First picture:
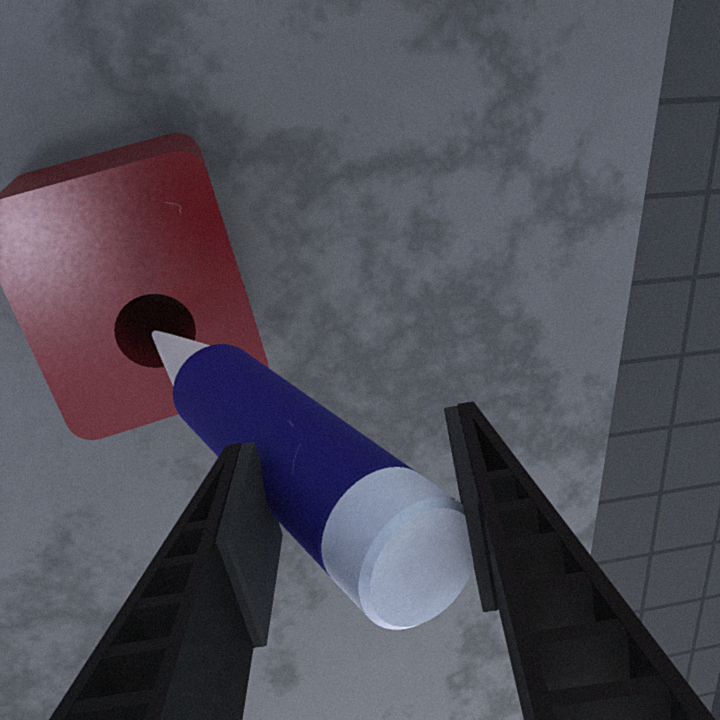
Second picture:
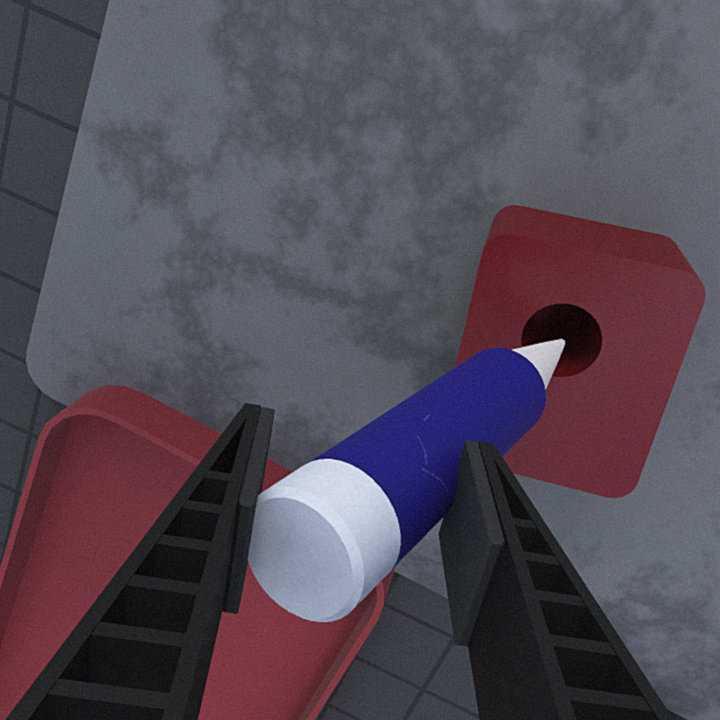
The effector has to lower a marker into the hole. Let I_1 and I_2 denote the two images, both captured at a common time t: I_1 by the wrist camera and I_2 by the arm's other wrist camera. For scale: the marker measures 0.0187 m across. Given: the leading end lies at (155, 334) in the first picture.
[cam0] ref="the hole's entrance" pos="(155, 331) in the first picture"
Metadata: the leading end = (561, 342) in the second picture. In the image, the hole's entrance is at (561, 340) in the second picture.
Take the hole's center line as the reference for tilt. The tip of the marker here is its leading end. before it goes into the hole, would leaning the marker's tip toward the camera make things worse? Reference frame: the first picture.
no
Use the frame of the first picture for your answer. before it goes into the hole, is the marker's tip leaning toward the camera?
no
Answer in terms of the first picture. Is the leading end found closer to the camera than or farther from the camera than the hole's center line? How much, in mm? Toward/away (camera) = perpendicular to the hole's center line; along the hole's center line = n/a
farther, 0.1 mm
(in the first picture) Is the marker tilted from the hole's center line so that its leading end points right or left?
left
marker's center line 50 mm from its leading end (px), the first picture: (231, 400)
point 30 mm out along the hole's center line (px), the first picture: (153, 379)
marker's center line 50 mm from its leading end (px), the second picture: (487, 403)
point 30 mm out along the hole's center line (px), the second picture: (563, 388)
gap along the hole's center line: 1.7 mm
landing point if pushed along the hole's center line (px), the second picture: (561, 340)
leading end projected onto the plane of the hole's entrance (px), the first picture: (155, 332)
